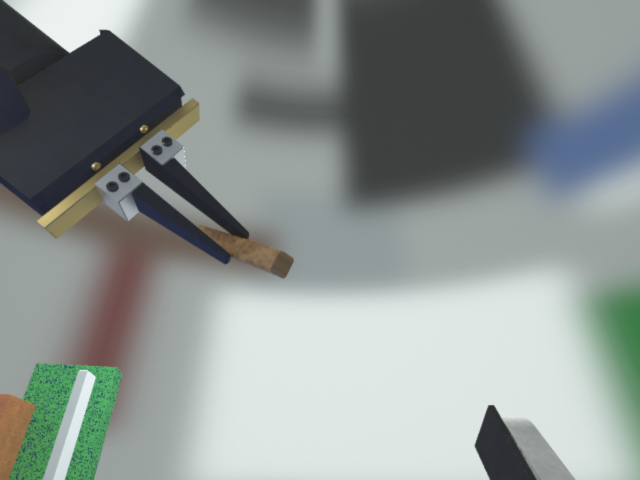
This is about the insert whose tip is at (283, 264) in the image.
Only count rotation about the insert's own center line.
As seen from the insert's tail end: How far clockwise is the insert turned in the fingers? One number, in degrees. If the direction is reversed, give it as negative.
+18

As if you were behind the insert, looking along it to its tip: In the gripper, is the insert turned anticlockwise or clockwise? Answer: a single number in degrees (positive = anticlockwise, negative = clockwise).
-18

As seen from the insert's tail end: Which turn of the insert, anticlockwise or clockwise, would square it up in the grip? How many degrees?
anticlockwise, 18 deg

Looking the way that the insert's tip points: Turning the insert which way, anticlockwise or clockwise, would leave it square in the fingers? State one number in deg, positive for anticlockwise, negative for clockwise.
+18
